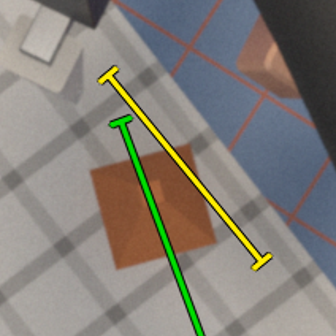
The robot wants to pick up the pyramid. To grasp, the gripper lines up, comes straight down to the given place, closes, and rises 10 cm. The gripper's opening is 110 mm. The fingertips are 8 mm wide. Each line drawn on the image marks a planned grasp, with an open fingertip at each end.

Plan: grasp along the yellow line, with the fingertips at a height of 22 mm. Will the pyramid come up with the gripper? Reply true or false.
false
